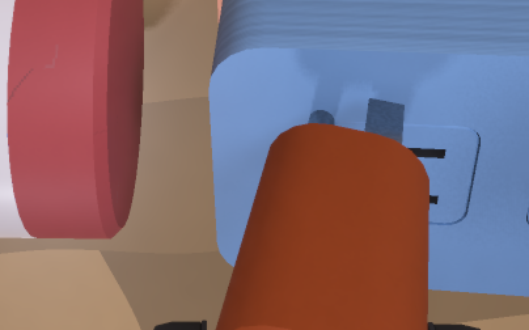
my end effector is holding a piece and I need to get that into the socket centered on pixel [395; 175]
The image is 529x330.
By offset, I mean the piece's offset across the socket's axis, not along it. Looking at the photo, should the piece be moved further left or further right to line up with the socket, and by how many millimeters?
Further right, 6.8 mm

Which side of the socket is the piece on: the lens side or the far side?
the lens side

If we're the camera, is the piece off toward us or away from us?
toward us

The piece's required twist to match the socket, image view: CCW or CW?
CCW

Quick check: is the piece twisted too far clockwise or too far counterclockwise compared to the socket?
clockwise

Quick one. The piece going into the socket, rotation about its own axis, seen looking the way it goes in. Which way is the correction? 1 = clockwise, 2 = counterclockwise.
2

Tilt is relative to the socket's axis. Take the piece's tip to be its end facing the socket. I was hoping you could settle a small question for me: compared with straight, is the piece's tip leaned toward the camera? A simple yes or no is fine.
No

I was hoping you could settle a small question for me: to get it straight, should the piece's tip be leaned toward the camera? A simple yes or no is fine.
Yes

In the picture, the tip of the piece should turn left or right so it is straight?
left
